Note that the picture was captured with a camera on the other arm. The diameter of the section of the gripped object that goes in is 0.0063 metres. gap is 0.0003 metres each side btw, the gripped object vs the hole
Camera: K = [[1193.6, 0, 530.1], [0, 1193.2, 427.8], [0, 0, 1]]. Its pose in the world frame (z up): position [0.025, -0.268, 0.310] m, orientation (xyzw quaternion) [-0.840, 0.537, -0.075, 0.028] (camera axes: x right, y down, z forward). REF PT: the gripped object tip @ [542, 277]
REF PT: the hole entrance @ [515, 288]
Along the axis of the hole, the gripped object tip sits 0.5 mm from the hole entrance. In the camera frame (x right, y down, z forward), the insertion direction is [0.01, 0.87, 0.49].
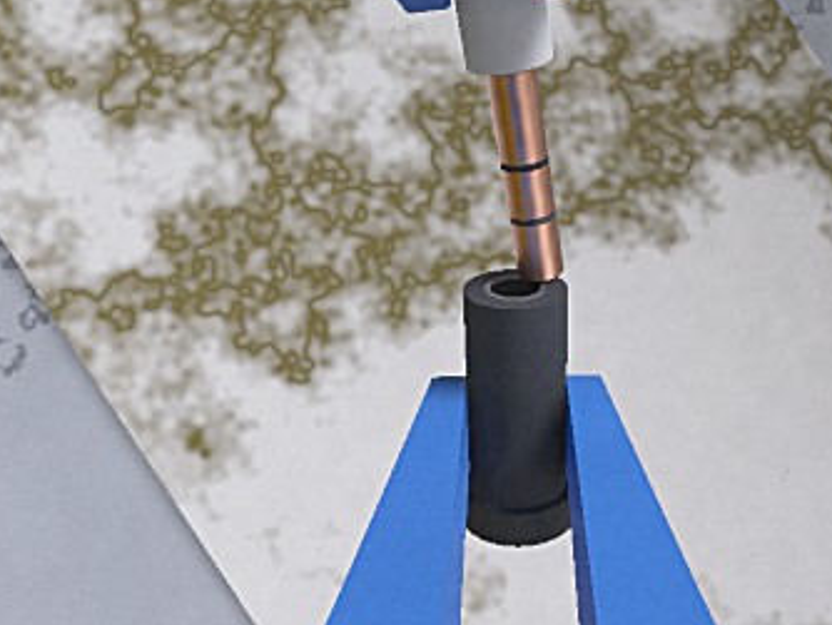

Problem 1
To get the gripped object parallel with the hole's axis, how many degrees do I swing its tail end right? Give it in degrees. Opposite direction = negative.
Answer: 8
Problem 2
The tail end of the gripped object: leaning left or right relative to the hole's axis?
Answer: Left
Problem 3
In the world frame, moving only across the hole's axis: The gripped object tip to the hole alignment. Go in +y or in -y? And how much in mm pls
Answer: 3 mm +y
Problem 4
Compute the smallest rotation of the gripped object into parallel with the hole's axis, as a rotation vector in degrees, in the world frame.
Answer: [3, 5, -7]
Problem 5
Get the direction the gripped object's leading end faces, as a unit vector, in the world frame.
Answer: [-0.60, -0.50, -0.62]
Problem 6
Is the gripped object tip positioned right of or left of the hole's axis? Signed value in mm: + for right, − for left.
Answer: 4
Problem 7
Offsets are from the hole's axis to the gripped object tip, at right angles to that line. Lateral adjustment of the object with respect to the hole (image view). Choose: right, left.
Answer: Left
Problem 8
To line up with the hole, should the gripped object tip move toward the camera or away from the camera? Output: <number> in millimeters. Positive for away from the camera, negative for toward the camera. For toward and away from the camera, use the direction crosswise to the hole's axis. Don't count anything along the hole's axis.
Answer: -3
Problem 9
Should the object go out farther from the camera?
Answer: No
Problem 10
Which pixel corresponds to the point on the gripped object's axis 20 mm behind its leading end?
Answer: [521, 138]
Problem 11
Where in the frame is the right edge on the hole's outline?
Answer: [540, 288]
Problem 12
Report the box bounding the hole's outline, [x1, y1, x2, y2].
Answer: [490, 278, 540, 298]
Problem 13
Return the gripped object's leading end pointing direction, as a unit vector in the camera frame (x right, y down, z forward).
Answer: [0.14, 0.83, 0.54]
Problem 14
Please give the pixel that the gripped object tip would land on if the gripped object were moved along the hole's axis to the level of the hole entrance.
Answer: [542, 280]
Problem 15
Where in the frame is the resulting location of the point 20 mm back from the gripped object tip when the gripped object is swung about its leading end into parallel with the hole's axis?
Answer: [541, 133]
